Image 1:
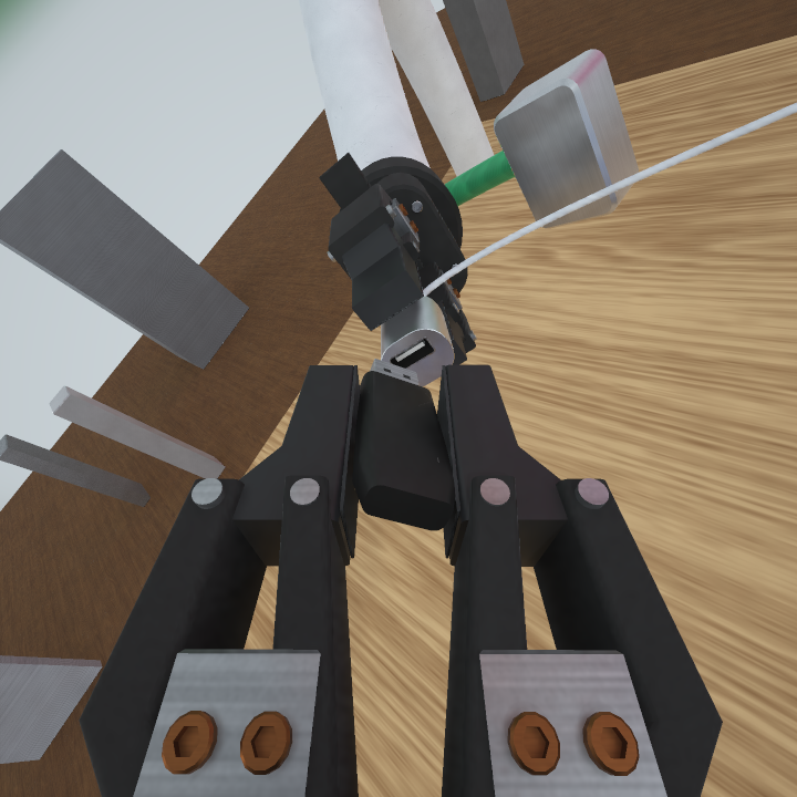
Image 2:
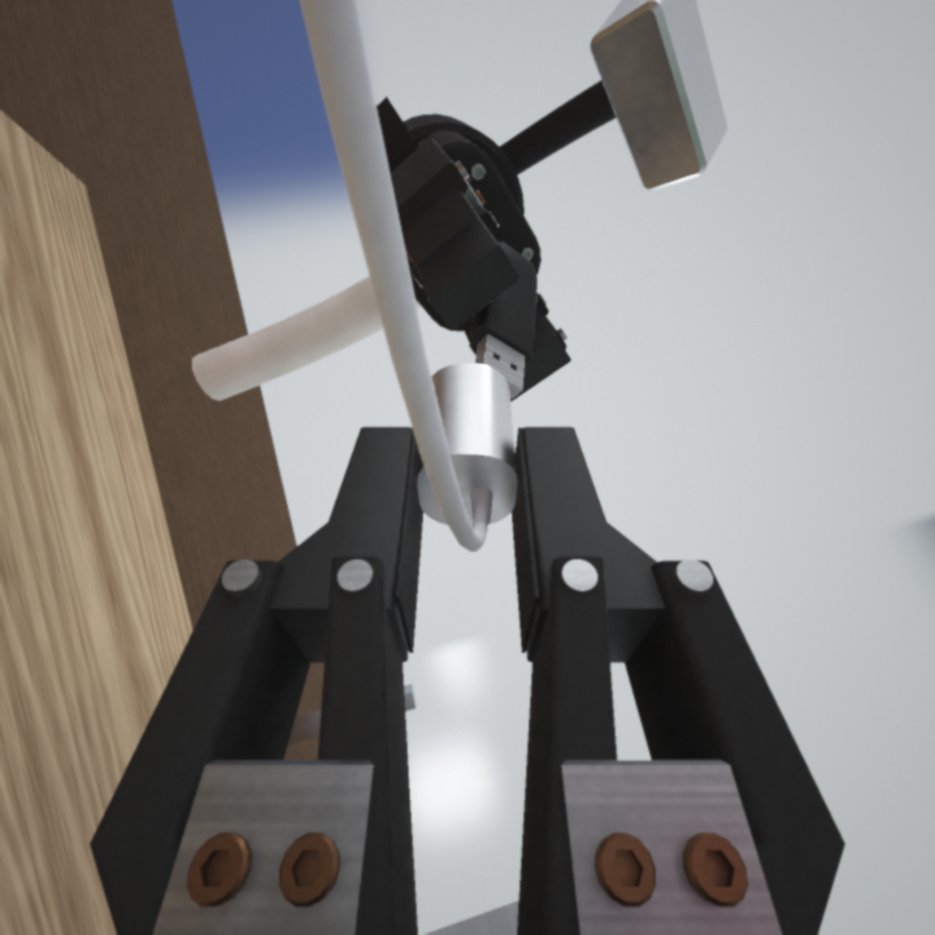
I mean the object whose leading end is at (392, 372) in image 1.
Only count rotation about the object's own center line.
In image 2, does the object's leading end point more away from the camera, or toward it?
Toward
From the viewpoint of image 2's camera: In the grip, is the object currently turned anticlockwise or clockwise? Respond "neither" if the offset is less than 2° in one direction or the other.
Anticlockwise
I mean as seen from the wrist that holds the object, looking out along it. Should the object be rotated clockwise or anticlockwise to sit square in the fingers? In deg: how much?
21° anticlockwise
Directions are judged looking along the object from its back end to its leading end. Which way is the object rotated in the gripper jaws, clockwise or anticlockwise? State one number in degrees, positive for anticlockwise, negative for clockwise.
-21
